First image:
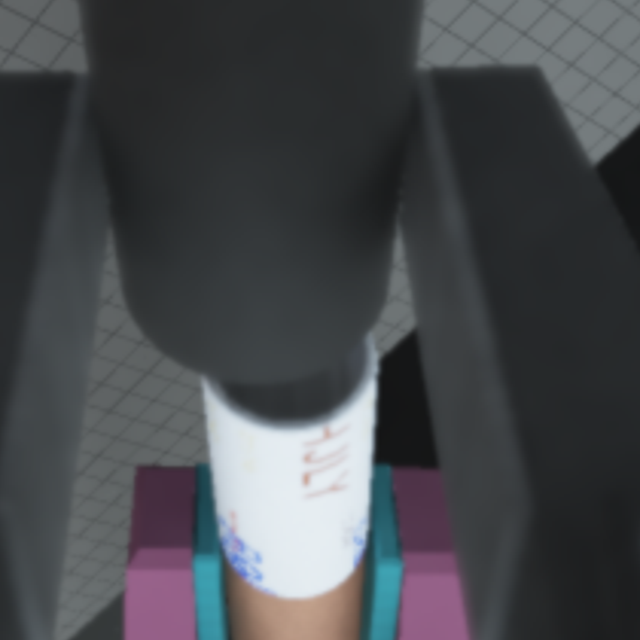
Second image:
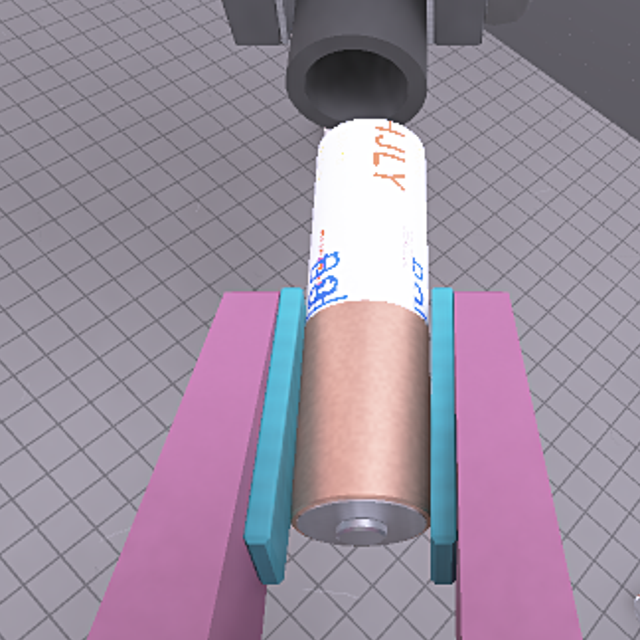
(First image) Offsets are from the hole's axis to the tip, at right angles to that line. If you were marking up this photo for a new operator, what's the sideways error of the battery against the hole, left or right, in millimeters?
Right, 3 mm
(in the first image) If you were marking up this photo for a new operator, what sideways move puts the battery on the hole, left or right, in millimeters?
Left, 3 mm
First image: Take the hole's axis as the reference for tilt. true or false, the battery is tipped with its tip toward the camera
false
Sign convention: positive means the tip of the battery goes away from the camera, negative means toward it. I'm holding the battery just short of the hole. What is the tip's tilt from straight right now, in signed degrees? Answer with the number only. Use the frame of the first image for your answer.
2.7
